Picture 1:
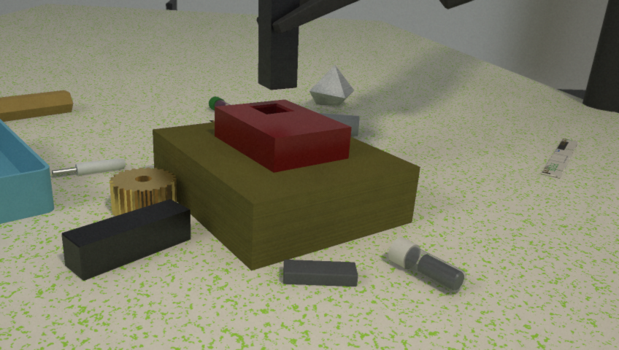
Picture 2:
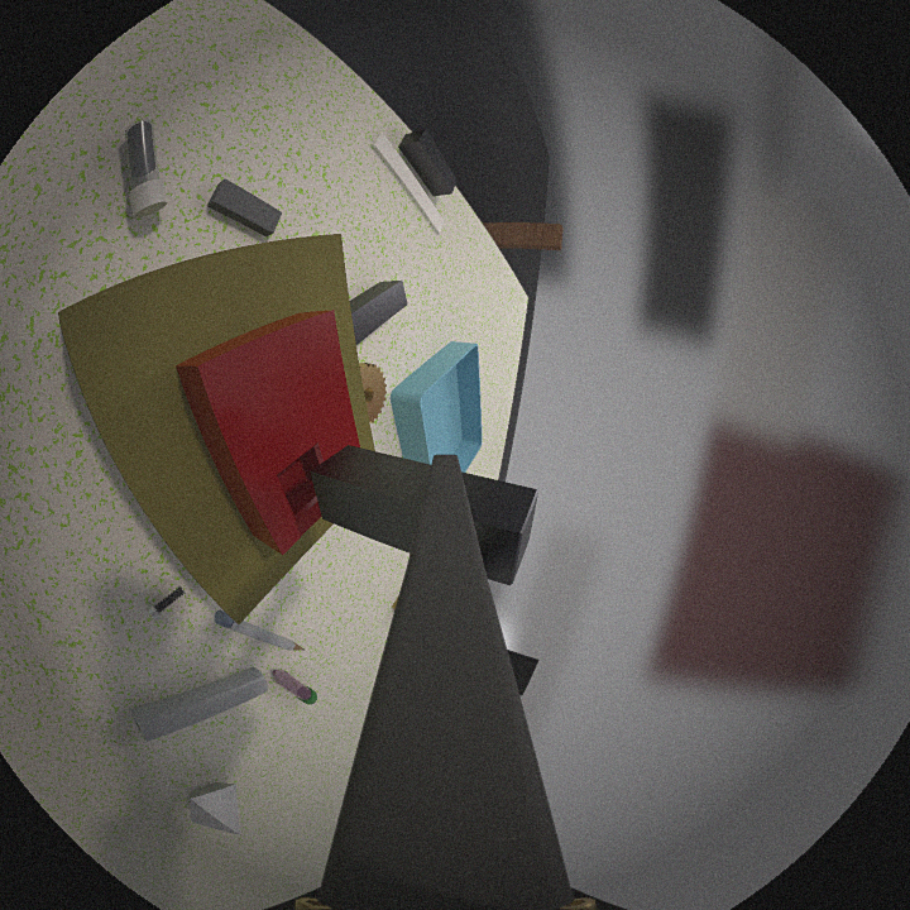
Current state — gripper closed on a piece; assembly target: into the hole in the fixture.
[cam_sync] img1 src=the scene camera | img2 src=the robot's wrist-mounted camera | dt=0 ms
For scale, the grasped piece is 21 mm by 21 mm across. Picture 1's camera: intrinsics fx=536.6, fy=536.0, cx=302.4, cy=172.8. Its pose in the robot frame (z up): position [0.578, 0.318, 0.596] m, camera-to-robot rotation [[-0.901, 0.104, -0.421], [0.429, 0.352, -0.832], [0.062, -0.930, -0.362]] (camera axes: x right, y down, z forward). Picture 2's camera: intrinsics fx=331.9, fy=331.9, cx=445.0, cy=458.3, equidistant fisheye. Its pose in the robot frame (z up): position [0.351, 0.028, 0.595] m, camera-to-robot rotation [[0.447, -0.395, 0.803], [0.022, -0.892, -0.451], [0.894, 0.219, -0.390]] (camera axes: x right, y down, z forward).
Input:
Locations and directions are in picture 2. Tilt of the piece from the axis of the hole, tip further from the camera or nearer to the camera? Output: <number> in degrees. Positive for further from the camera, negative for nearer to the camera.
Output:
-1
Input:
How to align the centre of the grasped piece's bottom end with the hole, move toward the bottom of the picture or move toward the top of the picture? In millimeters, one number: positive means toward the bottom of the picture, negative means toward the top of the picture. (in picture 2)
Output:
4.3
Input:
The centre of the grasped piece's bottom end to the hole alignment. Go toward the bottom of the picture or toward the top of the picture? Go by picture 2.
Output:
Down
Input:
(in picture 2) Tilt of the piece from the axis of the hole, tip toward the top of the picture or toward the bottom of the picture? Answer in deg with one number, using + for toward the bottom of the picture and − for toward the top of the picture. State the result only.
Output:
1
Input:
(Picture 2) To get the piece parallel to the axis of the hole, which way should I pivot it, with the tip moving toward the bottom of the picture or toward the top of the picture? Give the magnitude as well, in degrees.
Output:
1° up
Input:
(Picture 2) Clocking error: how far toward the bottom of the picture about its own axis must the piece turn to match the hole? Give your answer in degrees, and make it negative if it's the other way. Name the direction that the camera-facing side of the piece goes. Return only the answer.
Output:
7
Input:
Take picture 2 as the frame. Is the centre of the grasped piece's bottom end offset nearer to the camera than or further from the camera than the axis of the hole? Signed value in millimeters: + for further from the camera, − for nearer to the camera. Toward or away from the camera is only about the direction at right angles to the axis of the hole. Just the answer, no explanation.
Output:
-4.8
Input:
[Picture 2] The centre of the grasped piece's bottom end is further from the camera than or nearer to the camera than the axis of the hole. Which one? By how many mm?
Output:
4.8 mm nearer
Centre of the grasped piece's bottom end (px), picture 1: (277, 85)
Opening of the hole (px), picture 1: (272, 108)
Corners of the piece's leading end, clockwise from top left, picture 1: (259, 84), (283, 82), (295, 87), (270, 90)
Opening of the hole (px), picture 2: (306, 482)
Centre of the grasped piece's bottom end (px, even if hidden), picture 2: (333, 481)
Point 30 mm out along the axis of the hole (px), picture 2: (360, 503)
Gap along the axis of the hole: 18.5 mm
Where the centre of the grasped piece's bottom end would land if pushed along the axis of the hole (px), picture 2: (302, 469)
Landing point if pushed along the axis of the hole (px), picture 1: (276, 110)
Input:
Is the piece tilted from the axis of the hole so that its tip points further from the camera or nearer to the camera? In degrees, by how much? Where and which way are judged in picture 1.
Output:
1° further
